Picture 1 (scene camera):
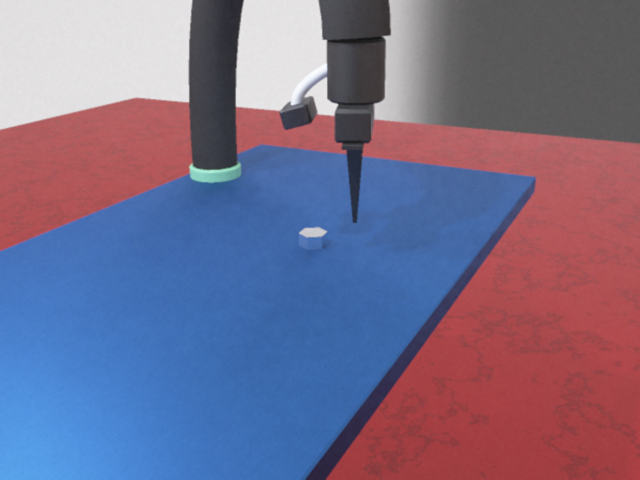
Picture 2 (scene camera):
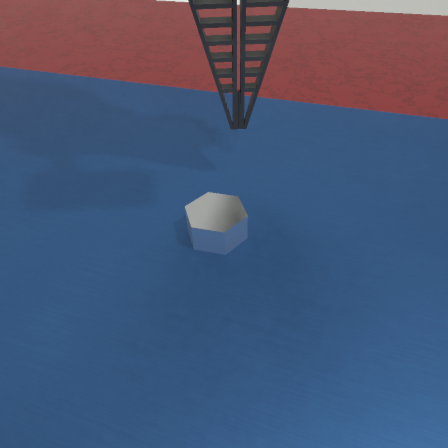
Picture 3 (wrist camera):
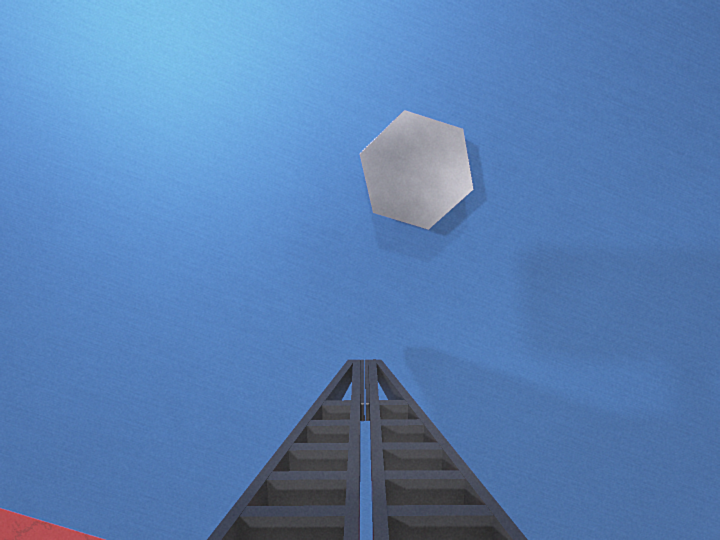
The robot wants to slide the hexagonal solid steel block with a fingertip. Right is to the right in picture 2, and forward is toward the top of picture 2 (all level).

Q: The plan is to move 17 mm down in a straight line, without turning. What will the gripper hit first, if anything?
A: Nothing
